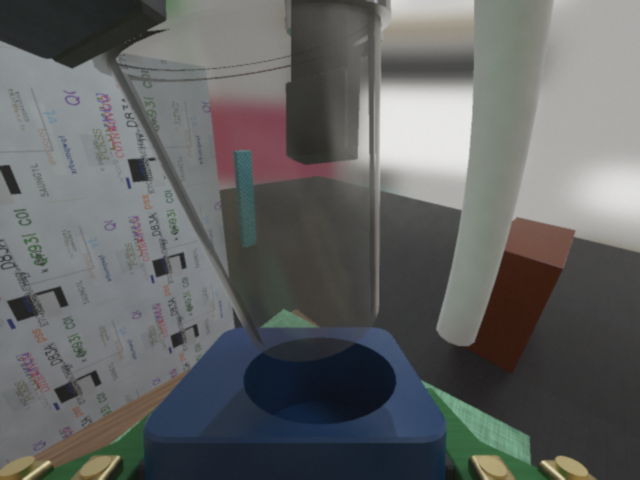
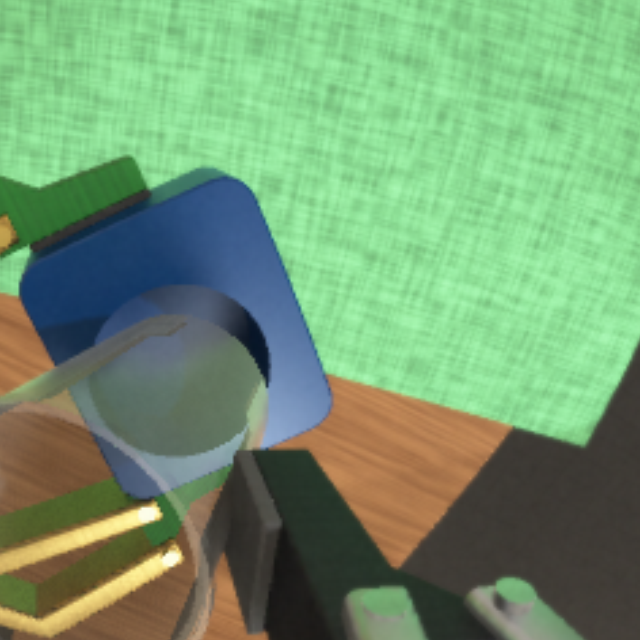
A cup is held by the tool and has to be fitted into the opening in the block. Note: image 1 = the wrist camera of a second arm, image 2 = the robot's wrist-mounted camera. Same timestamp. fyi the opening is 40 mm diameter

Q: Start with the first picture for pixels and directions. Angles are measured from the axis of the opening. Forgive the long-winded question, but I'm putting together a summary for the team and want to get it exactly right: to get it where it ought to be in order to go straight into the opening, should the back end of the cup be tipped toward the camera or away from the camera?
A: Away
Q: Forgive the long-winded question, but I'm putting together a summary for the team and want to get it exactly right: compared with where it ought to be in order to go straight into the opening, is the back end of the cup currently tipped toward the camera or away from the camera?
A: Toward
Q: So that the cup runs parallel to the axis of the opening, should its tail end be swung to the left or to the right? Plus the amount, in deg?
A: right, 10°
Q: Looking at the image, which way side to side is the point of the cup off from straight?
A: Right
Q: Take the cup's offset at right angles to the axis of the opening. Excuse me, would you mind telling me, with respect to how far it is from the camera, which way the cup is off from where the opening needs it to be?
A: Too near the camera
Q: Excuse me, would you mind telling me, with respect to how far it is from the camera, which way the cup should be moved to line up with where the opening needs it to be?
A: Farther from the camera
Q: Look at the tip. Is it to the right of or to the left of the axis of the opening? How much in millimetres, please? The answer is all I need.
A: left, 2.2 mm
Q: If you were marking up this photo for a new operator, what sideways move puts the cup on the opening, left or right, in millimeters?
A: Right, 2.2 mm
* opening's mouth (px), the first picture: [319, 369]
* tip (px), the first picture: [311, 304]
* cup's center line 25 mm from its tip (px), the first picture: [291, 217]
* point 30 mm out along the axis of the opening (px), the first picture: [319, 259]
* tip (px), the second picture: [181, 400]
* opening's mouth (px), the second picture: [180, 374]
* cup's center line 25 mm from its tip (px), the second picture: [133, 456]
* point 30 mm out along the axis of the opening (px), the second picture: [200, 433]
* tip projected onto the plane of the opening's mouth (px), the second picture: [171, 368]
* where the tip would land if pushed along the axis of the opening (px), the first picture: [311, 371]
